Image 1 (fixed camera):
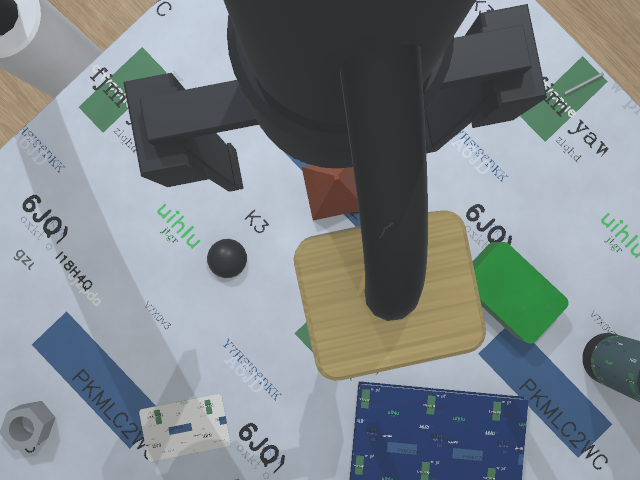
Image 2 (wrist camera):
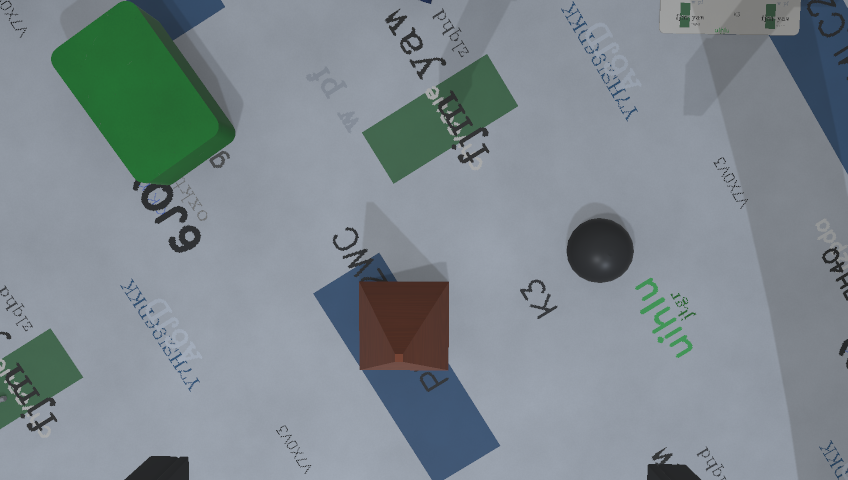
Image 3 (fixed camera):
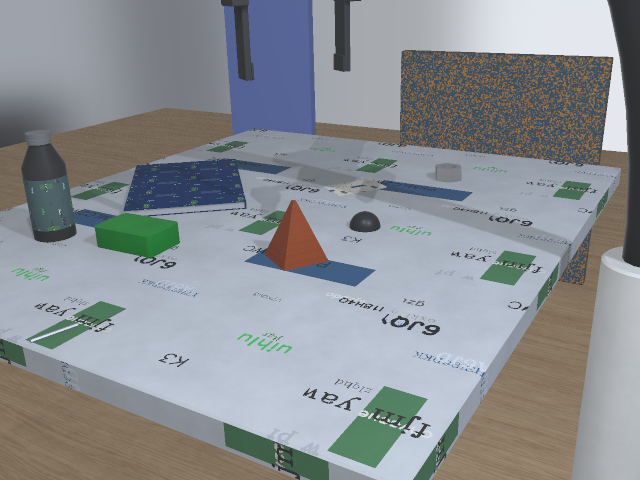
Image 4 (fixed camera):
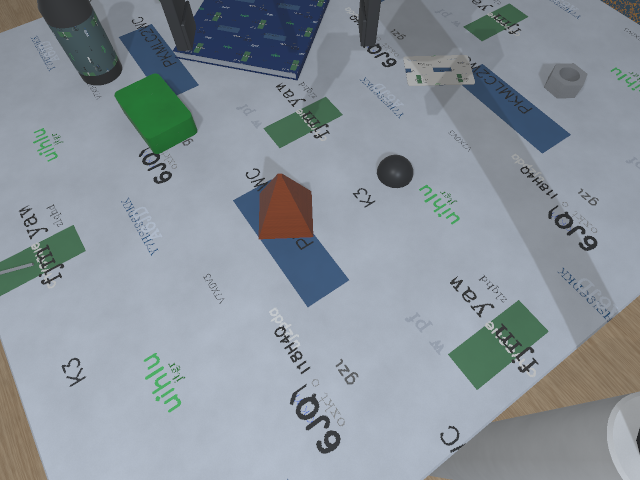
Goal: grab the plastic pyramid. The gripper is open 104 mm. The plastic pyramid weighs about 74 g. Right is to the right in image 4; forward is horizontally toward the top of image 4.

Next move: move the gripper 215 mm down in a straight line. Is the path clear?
No
